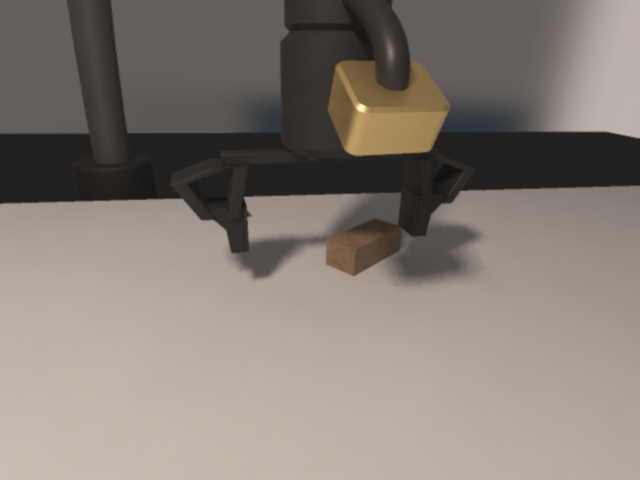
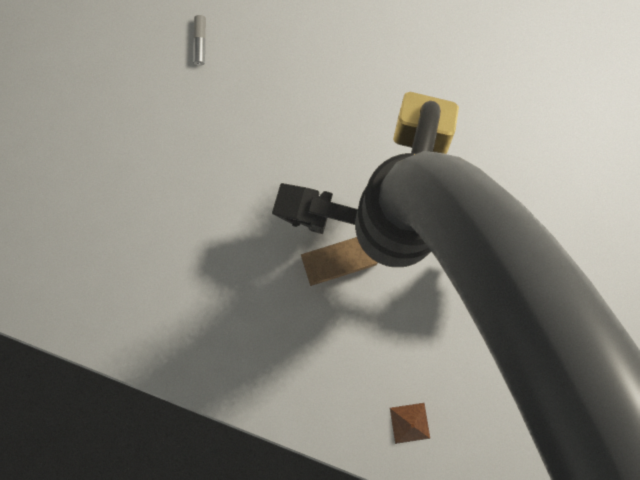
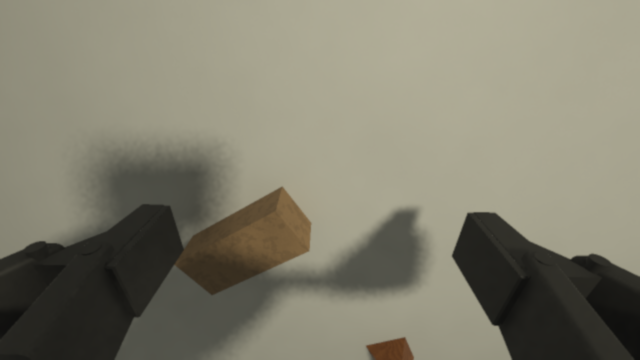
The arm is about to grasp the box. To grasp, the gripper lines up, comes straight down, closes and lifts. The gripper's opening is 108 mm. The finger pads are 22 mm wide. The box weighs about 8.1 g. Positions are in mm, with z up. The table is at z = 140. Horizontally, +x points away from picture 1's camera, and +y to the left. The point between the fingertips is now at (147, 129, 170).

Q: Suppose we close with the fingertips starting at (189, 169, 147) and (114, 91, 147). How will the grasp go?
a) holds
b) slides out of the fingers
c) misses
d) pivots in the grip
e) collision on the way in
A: b
